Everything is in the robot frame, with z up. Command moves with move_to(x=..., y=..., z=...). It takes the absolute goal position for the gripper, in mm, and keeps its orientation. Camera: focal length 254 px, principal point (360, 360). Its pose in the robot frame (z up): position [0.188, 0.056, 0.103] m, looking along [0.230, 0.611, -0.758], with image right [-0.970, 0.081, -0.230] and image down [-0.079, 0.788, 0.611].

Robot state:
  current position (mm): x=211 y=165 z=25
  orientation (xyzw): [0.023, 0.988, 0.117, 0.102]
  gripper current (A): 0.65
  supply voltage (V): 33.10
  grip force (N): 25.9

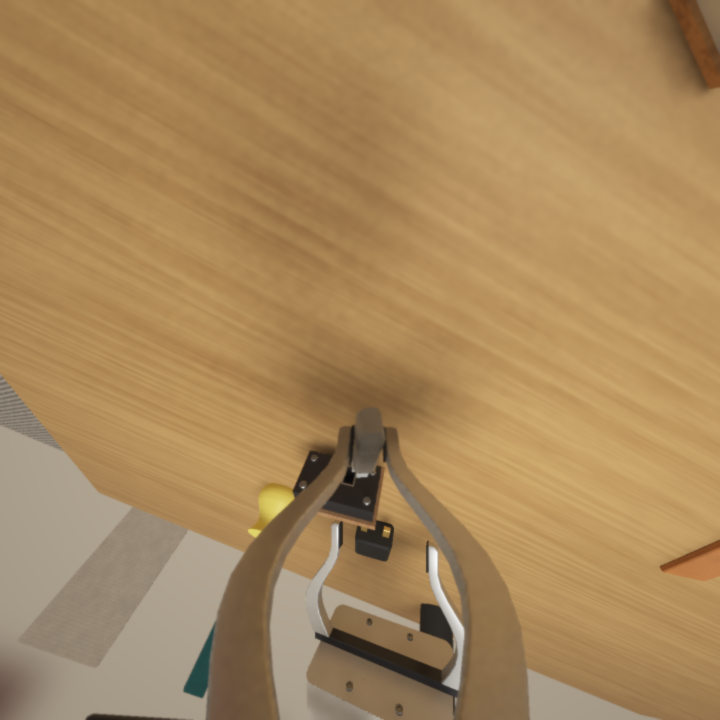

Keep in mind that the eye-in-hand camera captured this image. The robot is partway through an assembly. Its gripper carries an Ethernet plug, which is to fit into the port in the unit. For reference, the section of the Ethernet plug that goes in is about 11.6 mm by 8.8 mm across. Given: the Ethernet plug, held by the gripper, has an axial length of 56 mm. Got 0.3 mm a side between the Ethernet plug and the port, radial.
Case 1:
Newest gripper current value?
0.65 A

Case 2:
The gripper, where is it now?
x=211 y=165 z=25
